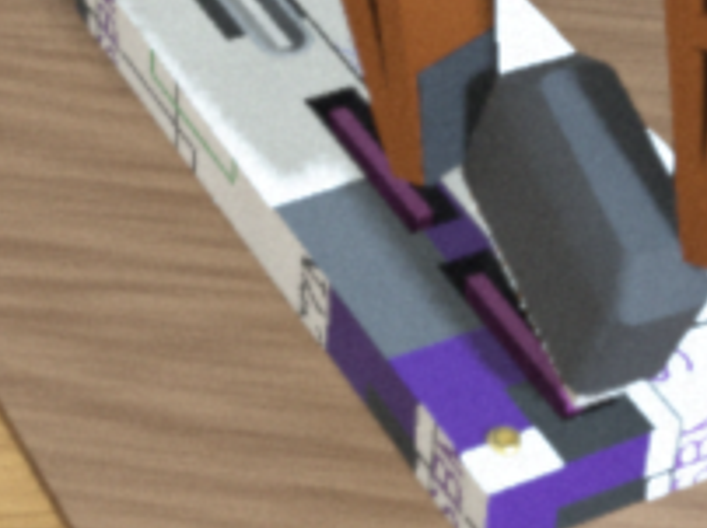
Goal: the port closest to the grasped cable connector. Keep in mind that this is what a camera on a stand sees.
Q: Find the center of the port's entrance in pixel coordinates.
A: (524, 331)

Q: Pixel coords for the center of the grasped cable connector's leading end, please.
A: (546, 290)

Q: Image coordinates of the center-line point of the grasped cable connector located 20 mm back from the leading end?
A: (593, 204)

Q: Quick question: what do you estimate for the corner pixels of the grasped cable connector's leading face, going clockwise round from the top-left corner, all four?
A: (467, 192), (521, 177), (629, 390), (573, 408)

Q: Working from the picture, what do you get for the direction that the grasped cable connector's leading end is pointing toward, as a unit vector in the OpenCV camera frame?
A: [-0.16, 0.51, 0.85]

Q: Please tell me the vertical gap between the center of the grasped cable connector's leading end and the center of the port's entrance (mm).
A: 10.3

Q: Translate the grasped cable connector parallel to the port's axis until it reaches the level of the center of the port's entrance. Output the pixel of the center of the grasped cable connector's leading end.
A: (539, 353)

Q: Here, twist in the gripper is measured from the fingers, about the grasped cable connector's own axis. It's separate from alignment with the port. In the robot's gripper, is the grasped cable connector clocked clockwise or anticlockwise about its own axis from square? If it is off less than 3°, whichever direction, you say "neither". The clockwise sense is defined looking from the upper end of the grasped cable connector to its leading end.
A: Clockwise

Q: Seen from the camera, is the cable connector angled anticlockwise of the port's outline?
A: No

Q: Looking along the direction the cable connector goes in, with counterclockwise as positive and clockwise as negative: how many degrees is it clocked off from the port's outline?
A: -3°

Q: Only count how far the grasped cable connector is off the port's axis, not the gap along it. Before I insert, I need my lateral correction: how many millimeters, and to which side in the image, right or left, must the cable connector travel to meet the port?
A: 2.0 mm, left

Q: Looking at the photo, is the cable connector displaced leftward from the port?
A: No

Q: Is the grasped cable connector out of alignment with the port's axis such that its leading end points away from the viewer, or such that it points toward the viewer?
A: Away

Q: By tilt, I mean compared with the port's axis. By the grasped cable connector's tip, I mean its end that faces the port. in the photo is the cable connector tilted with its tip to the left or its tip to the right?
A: left

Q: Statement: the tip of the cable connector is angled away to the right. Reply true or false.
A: false

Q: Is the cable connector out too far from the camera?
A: No

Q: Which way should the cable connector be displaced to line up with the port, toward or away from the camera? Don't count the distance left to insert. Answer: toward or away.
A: away
